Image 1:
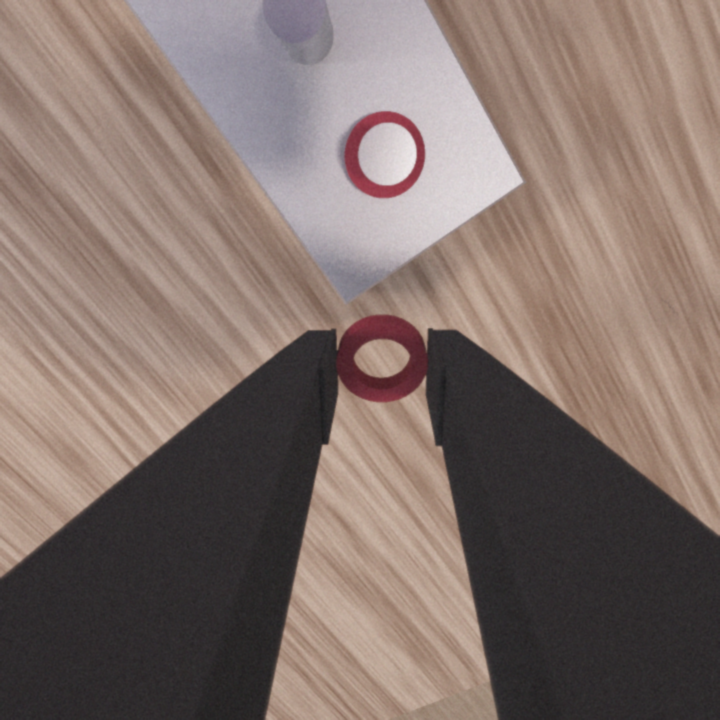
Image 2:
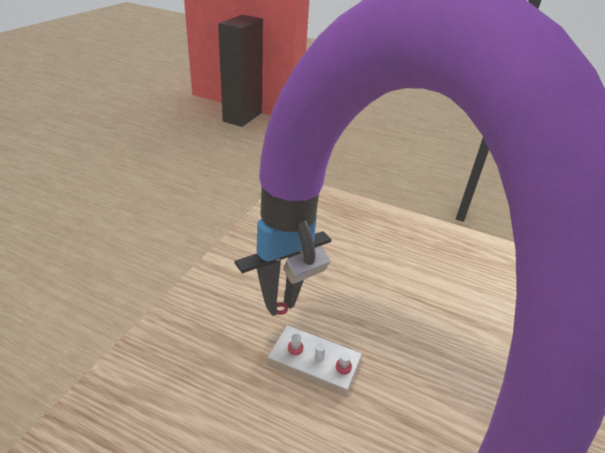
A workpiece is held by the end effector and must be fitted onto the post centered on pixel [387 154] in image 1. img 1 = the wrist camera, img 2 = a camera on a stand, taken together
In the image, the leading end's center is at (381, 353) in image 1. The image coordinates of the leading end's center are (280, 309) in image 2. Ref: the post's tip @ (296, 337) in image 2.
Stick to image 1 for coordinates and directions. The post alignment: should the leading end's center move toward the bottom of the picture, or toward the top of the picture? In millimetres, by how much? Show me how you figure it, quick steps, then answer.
Leading end at (381, 353), post at (387, 154)
Gap along the axis ≈ 10.2 mm
Pushed straight on, it lands at (380, 339)
Its miss has a component of 183.8 px toward the bottom of the picture
Scale that way ≈ 4.15 px/mm
Offset = 183.8 / 4.15 = 44.3 mm
So: up, 44.3 mm
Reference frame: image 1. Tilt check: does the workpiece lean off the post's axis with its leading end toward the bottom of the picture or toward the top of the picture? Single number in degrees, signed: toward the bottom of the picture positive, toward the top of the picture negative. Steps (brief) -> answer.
Leading end at (381, 353)
10 mm back along its center line: (382, 375)
If it were straight, that would be at (382, 370)
The difference has a component of 5.9 px toward the bottom of the picture
At about 4.13 px/mm, that's 5.9 / 4.13 = 1.4 mm
Its rear end leans asin(1.4 / 10) = 8° that way, so its leading end points toward the top of the picture
So: -8
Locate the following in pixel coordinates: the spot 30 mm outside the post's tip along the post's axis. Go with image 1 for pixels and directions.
(393, 151)
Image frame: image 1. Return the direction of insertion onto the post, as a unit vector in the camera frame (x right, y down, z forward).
[0.03, -0.37, 0.93]
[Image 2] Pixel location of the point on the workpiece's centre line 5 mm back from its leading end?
(280, 307)
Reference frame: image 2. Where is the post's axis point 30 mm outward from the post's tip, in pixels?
(297, 322)
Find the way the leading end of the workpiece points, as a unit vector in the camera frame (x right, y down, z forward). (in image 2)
[0.01, 0.86, 0.51]
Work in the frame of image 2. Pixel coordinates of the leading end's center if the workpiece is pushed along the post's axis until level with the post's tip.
(280, 314)
